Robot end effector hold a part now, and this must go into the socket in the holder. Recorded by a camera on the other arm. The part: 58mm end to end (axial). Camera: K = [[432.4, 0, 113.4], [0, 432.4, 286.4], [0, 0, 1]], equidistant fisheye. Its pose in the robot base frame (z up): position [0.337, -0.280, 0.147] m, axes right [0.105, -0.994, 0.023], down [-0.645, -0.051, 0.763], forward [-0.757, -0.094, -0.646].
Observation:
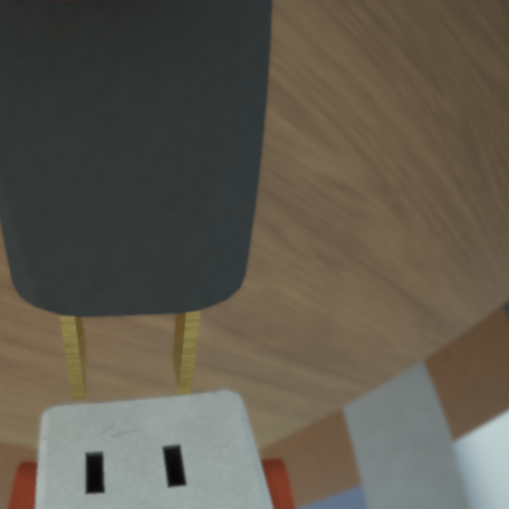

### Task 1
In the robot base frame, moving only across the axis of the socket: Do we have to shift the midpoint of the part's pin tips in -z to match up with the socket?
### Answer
No

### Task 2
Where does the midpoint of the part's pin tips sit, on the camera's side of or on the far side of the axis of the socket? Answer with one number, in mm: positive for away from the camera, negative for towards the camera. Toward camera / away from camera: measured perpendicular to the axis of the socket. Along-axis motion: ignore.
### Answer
+2

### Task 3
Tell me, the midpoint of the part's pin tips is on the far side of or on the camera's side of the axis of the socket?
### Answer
Far side

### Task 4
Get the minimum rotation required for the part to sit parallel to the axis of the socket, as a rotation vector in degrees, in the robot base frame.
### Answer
[1, -1, 2]

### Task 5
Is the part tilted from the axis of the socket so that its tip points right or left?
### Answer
Left

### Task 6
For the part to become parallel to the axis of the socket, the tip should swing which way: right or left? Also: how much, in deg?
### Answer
Right, 2°

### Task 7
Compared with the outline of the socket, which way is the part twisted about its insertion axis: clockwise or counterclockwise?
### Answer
It's twisted clockwise.

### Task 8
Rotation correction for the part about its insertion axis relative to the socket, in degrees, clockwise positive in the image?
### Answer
-2

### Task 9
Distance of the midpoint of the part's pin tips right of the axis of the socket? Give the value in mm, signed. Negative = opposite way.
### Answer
0

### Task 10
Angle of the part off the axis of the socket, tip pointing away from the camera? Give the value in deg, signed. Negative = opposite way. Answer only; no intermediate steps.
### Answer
-1
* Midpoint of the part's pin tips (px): [130, 379]
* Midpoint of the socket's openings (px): [134, 469]
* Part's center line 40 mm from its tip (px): [121, 26]
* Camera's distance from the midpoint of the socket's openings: 7.1 cm
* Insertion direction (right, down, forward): [0.07, 0.79, 0.61]
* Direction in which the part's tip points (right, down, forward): [0.04, 0.81, 0.59]

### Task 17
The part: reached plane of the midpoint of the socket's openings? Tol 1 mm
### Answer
No
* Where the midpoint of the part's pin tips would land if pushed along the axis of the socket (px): [136, 459]
